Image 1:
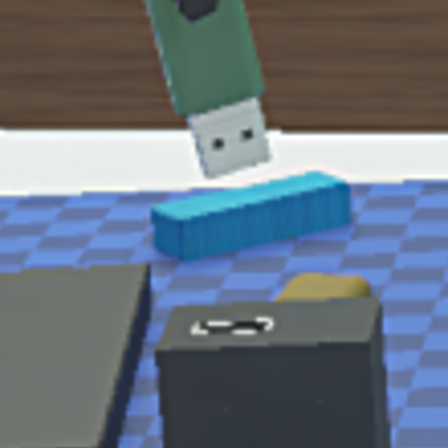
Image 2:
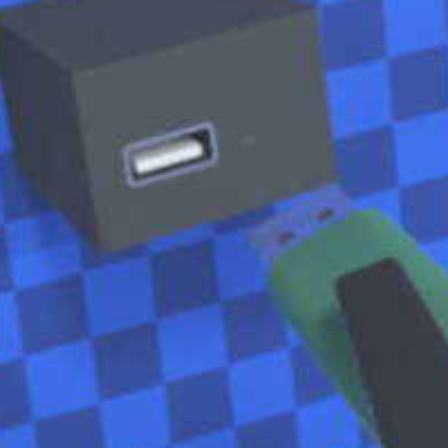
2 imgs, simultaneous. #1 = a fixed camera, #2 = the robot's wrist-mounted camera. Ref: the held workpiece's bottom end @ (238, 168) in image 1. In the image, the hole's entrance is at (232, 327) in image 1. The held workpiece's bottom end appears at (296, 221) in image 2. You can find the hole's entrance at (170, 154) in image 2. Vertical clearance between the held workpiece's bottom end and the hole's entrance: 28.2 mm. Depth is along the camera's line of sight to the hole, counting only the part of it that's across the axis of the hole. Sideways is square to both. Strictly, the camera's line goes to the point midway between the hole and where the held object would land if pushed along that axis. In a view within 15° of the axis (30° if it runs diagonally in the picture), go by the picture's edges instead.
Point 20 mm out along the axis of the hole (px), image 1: (223, 215)
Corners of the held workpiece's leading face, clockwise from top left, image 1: (202, 176), (267, 156), (274, 160), (208, 181)
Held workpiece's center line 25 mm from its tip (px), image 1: (201, 30)
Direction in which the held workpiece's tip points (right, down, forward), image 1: [0.25, 0.95, 0.17]
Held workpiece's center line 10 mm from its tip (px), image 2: (328, 257)
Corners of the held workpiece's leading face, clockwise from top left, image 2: (244, 232), (332, 181), (348, 211), (261, 261)
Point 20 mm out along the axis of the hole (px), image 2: (240, 205)
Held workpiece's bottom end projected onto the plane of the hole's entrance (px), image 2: (191, 147)
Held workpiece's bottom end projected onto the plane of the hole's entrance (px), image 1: (250, 326)
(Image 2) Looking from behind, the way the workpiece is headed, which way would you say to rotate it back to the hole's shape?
Clockwise.
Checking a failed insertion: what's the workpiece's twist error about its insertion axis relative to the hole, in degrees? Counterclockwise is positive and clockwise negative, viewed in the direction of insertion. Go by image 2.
19.9°
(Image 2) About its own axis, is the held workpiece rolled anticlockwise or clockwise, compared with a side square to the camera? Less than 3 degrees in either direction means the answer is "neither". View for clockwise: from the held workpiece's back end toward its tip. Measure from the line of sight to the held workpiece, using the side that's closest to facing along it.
Clockwise
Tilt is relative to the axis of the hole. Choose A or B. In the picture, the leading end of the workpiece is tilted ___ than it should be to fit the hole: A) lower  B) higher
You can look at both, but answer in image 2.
B
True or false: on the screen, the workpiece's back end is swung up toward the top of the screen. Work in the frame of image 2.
False
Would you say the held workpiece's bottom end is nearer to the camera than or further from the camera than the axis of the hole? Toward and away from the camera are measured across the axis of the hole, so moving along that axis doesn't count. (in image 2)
Further
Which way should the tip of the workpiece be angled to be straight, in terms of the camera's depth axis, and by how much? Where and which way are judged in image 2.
Toward the camera, 6.7°
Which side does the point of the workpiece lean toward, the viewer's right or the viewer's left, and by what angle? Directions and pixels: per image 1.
The viewer's right, 10.1°
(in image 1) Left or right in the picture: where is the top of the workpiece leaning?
Left
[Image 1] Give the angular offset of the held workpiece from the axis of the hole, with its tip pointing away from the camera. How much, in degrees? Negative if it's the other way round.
-1.2
